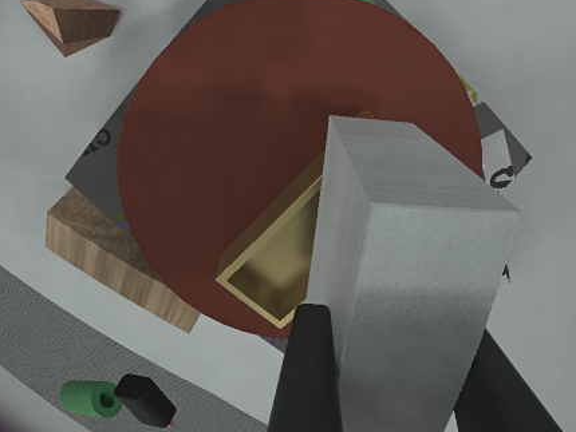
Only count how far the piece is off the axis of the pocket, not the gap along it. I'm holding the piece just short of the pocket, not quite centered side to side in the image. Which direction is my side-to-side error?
Rightward.

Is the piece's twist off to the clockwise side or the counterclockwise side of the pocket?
counterclockwise

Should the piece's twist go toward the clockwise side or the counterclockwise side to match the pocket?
clockwise

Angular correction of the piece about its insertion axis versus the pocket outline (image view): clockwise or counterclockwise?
clockwise

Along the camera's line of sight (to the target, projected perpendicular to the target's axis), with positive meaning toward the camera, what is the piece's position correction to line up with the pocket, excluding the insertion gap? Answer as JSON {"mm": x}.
{"mm": -3.3}

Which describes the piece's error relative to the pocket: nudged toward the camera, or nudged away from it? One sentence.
It's nudged toward the camera.

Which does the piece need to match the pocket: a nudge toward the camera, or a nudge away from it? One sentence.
It needs a nudge away from the camera.
